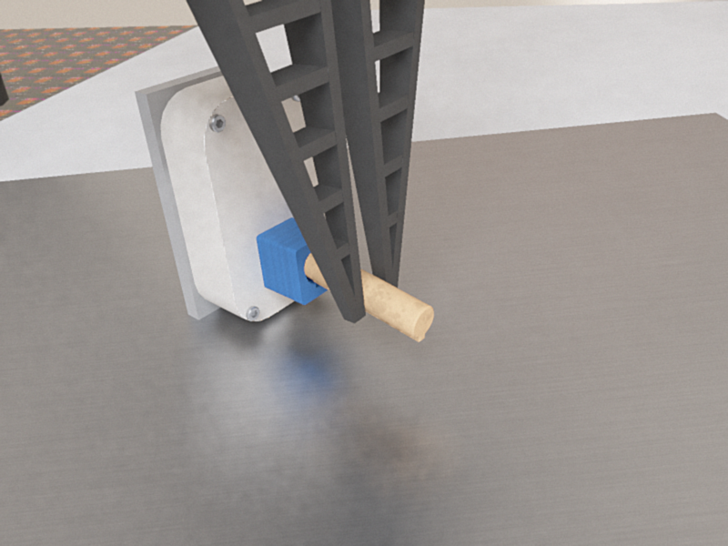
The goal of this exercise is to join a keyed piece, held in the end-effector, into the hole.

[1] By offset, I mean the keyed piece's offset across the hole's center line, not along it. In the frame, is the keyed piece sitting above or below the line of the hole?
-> Above

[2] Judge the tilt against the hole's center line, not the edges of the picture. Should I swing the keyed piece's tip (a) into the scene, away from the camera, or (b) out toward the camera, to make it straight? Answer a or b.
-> a

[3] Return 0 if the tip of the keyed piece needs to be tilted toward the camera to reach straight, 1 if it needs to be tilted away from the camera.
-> 1

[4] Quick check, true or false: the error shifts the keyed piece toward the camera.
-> True

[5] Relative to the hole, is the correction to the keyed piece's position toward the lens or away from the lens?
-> Away from the lens

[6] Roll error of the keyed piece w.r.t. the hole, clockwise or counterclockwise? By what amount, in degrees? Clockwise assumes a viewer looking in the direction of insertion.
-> counterclockwise, 2 degrees

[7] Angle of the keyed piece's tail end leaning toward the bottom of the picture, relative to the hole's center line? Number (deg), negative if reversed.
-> 6

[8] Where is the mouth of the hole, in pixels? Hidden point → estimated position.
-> [318, 268]

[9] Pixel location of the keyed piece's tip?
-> [314, 262]

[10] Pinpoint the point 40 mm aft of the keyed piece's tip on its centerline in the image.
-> [421, 321]

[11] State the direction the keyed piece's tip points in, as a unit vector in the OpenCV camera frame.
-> [-0.75, -0.40, 0.53]

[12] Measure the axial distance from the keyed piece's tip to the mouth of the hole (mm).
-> 5.3 mm

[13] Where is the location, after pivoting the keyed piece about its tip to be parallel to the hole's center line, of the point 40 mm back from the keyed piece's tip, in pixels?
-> [423, 304]
